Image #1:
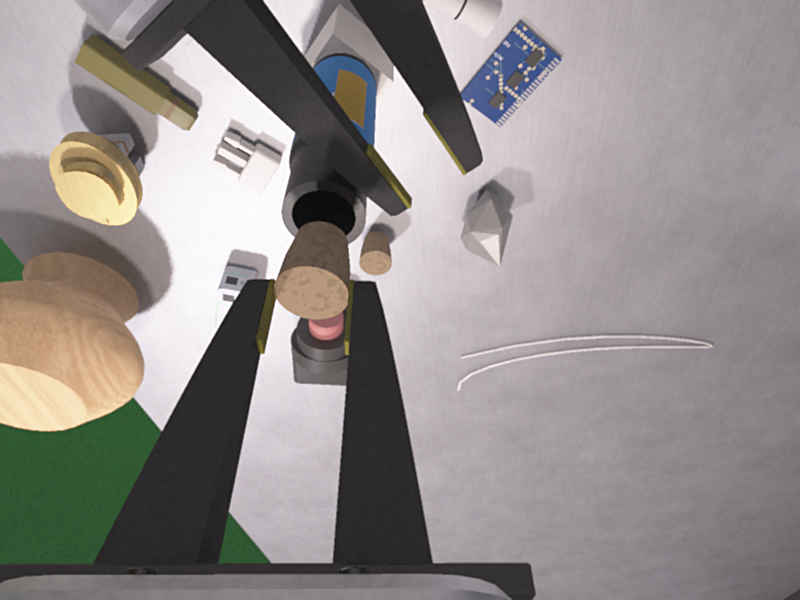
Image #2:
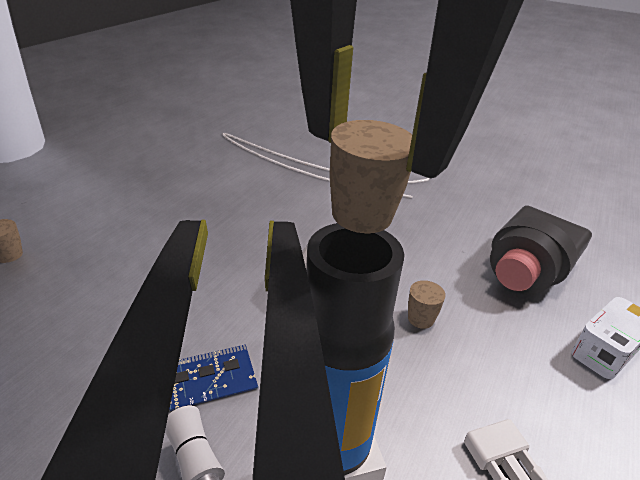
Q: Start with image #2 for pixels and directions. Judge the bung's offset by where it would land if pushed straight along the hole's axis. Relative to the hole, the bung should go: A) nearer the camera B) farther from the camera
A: A
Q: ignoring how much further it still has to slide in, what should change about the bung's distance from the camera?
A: make it closer
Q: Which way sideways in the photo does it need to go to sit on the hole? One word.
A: left
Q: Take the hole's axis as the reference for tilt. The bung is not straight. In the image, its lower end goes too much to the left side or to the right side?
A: left
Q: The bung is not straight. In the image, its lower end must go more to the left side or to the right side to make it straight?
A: right
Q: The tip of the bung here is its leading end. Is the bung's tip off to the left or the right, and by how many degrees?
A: The left, 2°
